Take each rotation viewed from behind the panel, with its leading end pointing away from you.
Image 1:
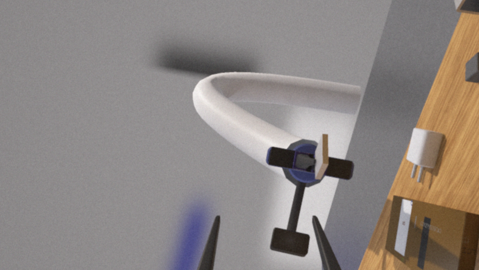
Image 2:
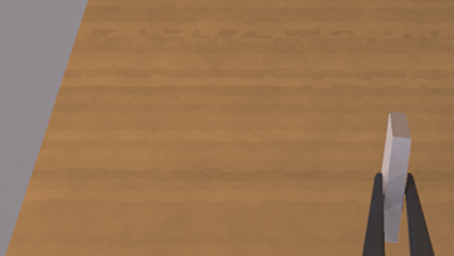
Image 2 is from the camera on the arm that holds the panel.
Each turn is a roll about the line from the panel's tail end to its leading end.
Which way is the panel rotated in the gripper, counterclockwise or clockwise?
Clockwise
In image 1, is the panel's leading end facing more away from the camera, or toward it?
Toward
